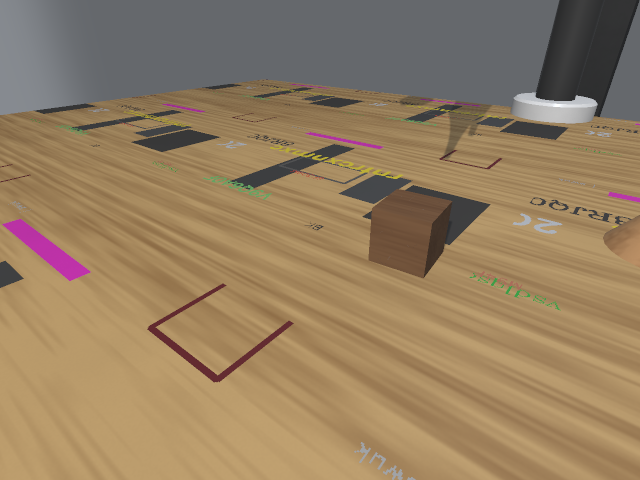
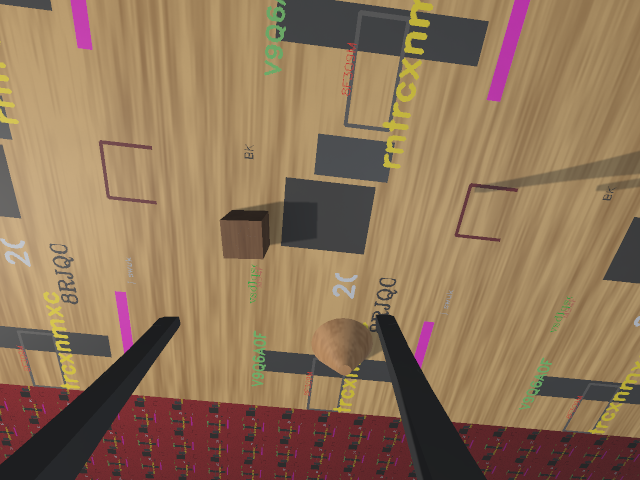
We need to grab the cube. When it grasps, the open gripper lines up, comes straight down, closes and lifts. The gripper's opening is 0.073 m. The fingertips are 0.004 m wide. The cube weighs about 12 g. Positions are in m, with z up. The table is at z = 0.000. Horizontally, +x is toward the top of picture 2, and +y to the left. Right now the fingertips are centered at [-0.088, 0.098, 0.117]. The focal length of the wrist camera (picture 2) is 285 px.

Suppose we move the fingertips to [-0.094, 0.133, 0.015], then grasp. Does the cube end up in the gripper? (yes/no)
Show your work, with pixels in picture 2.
Open fingertips: [199, 240] and [301, 239]
Their height above the table: 0.015 m
Way in: clear.
The fingers overlap it by 0.012 m from their tips.
Width at the pads: 0.027 m
Once gripped, the pads press on it head-on.
Weight: about 12 g
Center of mass: [246, 233], 0.004 m horizontally from the middle of where it's gripped
The pads can hold that.
Answer: yes
